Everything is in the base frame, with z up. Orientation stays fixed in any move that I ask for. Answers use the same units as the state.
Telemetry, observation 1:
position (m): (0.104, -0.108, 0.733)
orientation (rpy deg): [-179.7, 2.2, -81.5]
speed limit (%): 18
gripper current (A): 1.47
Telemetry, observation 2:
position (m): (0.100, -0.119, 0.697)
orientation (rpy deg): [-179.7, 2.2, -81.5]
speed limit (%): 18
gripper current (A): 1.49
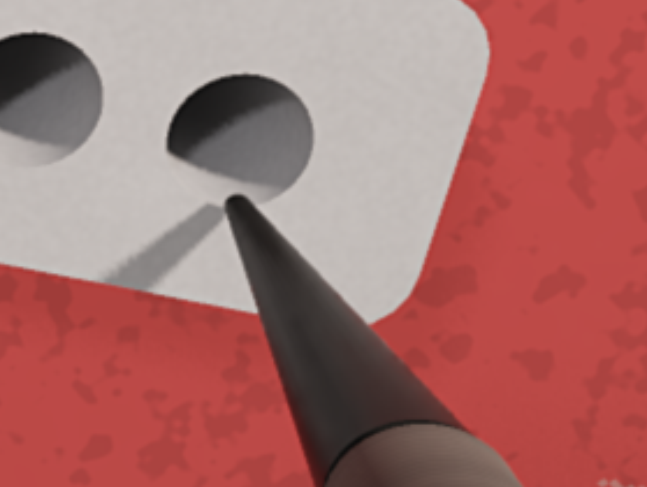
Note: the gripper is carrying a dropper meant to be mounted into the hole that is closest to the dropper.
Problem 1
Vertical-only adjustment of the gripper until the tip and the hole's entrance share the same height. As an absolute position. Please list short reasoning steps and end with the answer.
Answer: Now at (0.100, -0.119, 0.697)
Move by (0.000, 0.000, -0.001)
x: 0.100 + 0.000 = 0.100
y: -0.119 + 0.000 = -0.119
z: 0.697 - 0.001 = 0.696
Answer: (0.100, -0.119, 0.696)
